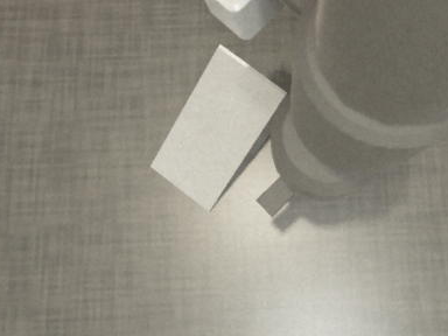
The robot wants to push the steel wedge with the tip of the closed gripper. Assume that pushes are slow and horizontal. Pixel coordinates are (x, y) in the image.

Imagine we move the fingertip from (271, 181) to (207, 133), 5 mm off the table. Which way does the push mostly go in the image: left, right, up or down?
left

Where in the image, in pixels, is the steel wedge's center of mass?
(228, 119)

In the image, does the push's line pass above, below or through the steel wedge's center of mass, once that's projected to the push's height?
Below it

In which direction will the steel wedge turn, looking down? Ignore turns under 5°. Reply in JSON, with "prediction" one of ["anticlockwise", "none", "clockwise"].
{"prediction": "clockwise"}
